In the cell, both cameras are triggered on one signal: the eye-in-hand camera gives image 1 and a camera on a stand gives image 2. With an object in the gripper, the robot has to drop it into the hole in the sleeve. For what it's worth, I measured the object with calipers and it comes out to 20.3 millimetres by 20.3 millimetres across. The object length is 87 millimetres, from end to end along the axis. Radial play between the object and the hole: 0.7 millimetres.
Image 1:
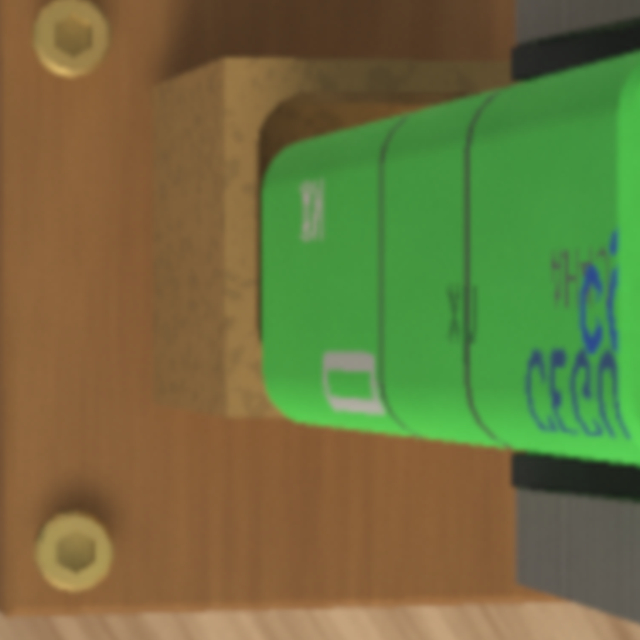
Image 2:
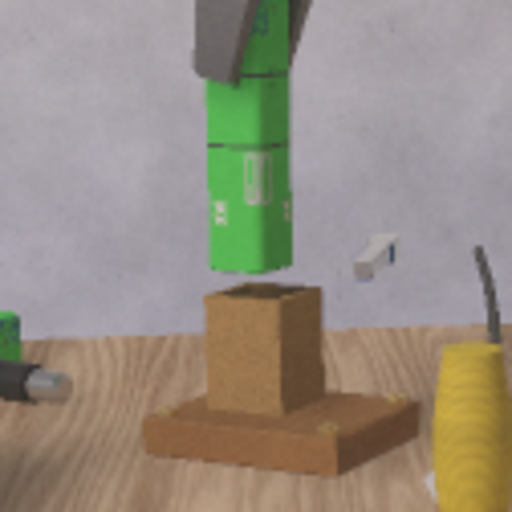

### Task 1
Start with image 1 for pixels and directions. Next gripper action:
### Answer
Shift the object 1.8 mm right and 3.4 mm up in the image. Then guide it straight in.
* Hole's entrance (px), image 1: x=400, y=237
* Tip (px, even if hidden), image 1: x=399, y=282
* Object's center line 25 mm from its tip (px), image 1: x=488, y=277
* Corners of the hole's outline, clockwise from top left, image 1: x=256, y=90, x=540, y=93, x=541, y=381, x=257, y=384
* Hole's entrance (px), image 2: x=263, y=291
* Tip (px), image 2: x=251, y=267
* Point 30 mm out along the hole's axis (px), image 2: x=260, y=193
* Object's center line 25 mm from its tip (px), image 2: x=250, y=185
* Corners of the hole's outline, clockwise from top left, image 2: x=214, y=294, x=251, y=283, x=311, y=287, x=275, y=299
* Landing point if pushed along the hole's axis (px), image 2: x=252, y=292
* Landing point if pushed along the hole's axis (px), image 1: x=376, y=283
